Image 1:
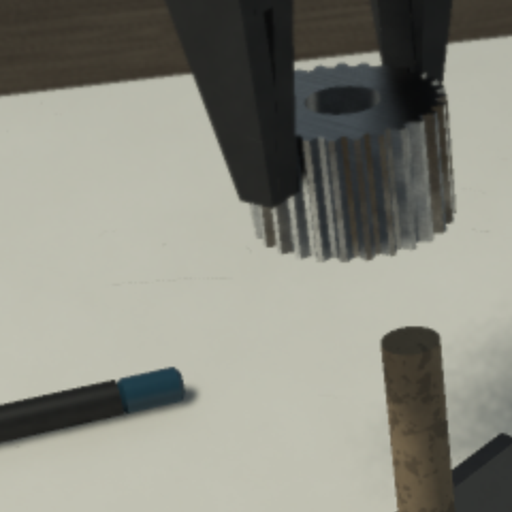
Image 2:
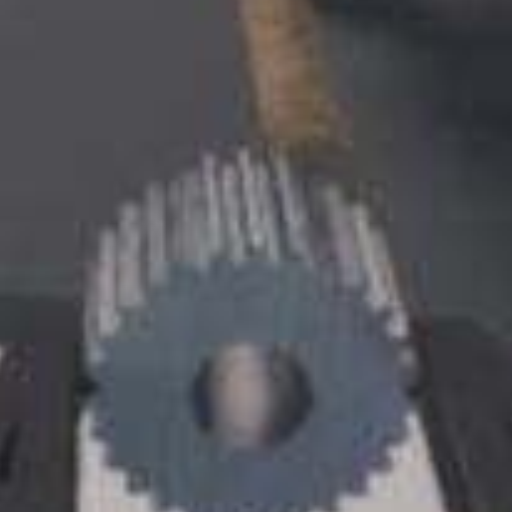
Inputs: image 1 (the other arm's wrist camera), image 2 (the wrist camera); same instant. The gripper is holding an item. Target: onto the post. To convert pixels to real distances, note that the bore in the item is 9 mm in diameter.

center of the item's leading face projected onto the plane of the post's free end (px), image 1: (371, 369)
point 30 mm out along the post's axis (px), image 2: (355, 349)

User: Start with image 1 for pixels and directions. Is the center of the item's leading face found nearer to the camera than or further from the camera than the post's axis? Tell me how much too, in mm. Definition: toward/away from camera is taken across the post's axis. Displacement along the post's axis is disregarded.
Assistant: nearer, 7 mm

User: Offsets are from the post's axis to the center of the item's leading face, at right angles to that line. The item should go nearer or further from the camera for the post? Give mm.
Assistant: Further, 7 mm.
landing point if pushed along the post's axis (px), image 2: (224, 172)
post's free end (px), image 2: (315, 175)
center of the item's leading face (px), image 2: (238, 290)
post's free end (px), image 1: (410, 340)
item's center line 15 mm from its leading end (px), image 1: (343, 103)
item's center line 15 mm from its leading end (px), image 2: (250, 394)
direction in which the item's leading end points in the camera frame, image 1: [0.00, 0.87, 0.49]
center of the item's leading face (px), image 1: (355, 217)
